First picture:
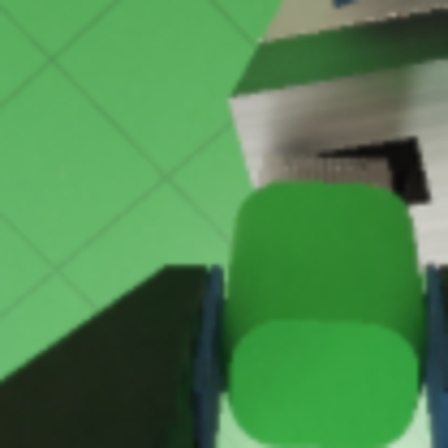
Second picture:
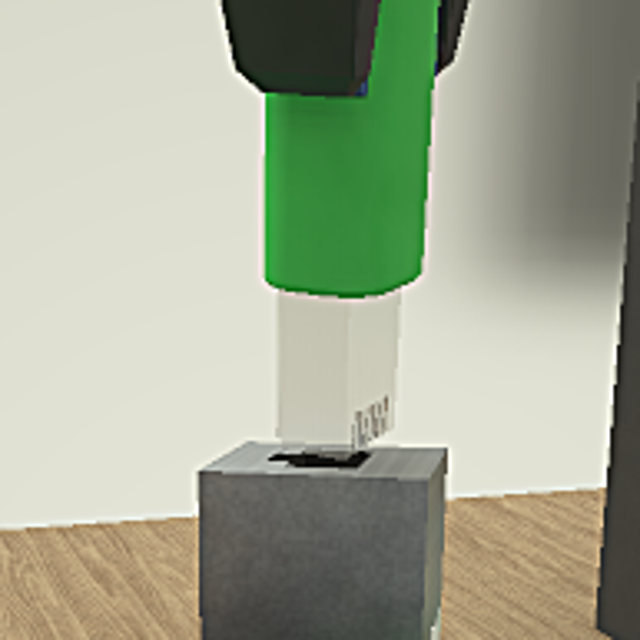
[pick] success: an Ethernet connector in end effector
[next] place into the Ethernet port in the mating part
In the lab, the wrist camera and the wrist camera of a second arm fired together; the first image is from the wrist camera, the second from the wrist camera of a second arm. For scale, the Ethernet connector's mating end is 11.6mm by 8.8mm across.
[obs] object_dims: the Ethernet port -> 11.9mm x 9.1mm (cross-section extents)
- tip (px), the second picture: [338, 440]
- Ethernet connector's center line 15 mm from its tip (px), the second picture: [343, 280]
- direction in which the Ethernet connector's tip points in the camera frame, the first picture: [0.02, -0.42, 0.91]
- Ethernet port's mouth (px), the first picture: [363, 180]
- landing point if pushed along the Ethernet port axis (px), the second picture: [338, 454]
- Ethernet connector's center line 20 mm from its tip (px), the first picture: [323, 266]
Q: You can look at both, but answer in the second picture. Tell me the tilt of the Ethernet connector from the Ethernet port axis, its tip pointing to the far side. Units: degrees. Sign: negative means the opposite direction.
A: +10
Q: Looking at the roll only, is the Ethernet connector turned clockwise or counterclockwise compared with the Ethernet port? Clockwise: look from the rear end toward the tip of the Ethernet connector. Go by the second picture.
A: clockwise
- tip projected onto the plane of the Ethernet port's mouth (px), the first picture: [325, 184]
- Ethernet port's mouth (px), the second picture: [330, 458]
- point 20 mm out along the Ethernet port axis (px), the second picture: [333, 233]
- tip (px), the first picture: [323, 189]
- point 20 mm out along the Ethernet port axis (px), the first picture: [331, 272]
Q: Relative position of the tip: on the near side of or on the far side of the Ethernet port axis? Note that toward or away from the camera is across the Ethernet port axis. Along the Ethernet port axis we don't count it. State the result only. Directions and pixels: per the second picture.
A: far side
